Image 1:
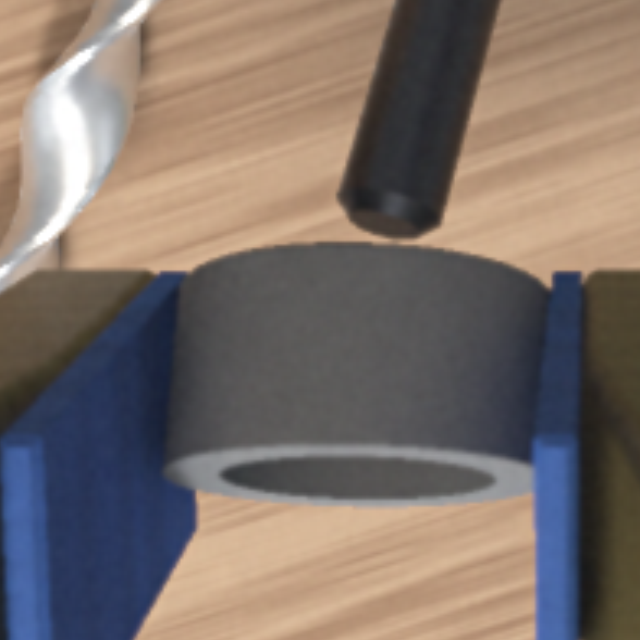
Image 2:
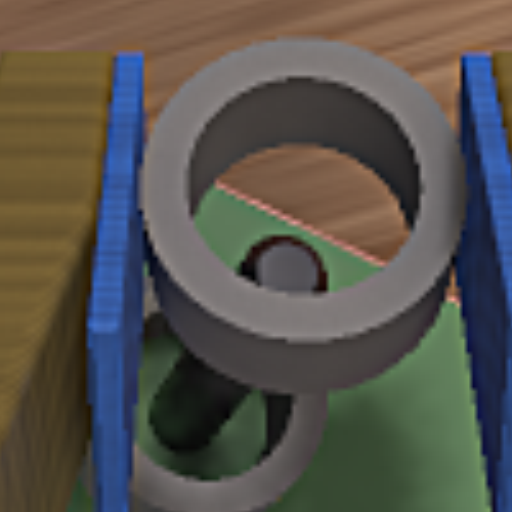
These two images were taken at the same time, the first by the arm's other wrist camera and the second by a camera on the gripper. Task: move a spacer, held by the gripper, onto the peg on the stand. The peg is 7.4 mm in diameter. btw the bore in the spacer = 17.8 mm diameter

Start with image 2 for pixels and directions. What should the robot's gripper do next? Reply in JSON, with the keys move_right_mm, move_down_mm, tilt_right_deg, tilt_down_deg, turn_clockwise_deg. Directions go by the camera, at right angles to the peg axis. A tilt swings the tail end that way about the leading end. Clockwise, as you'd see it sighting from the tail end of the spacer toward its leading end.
{"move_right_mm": 0.0, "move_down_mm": 0.8, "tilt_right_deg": 12, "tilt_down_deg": 3, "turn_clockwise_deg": 0}
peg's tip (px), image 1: (384, 226)
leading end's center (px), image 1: (368, 292)
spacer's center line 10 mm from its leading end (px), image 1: (360, 442)
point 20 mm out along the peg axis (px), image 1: (302, 517)
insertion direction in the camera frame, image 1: [0.21, -0.88, 0.44]
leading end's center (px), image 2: (300, 245)
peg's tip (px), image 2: (287, 273)
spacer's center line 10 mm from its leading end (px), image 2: (303, 195)
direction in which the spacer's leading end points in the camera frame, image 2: [0.00, 0.55, 0.84]
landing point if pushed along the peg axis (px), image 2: (287, 263)
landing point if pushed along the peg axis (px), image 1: (386, 230)
